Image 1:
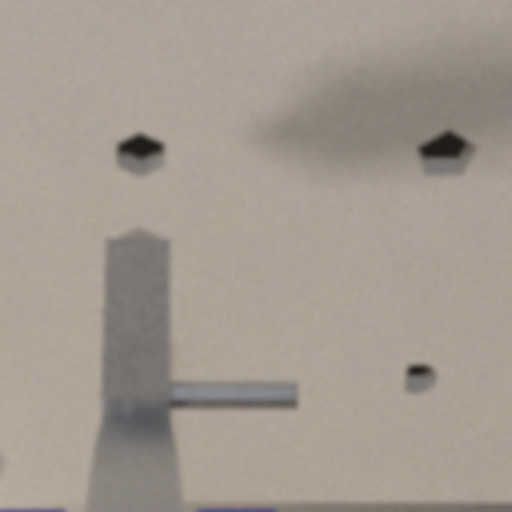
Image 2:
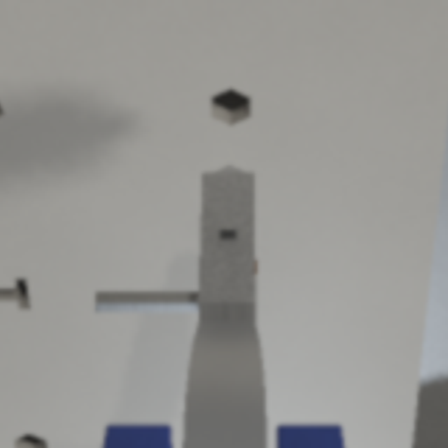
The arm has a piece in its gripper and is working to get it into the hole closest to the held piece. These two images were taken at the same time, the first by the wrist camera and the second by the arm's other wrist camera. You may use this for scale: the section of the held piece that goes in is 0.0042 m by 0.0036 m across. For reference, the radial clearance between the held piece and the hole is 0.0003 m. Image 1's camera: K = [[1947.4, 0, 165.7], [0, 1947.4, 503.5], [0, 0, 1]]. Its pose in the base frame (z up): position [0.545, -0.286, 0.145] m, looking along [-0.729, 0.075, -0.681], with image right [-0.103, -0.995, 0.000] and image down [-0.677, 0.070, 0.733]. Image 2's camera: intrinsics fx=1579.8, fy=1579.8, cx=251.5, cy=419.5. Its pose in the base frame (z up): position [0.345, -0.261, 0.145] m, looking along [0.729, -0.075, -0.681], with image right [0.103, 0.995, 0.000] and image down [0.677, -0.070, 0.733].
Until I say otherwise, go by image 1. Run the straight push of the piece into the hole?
Yes. It's lined up and straight, so guide it straight in.
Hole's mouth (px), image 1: (140, 155)
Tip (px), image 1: (139, 244)
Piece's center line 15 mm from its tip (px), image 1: (137, 369)
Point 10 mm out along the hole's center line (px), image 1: (139, 228)
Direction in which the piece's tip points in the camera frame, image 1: [0.00, -0.73, 0.68]
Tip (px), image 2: (229, 179)
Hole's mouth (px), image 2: (230, 107)
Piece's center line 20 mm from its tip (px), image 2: (227, 317)
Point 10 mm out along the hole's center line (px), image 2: (230, 166)
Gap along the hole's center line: 12.0 mm
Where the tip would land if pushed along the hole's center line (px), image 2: (230, 107)
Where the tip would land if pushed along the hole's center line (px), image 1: (140, 155)
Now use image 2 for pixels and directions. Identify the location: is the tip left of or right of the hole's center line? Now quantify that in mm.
0.0 mm
